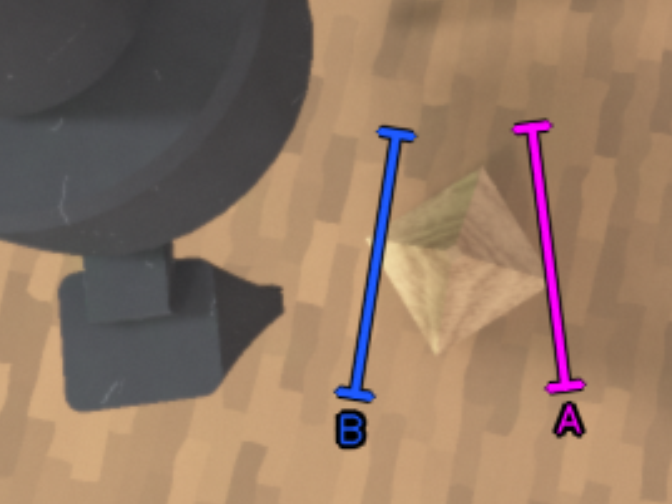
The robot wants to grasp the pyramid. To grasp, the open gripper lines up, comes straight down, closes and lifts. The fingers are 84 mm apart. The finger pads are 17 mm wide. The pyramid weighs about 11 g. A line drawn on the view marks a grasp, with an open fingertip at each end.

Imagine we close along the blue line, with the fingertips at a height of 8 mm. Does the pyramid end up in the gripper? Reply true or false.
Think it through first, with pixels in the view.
Open fingertips: (354, 394) and (396, 133)
Way in: clear.
The fingers overlap it by 5 mm from their tips.
They meet a corner or a slope.
That's too steep for friction to hold.
Answer: false
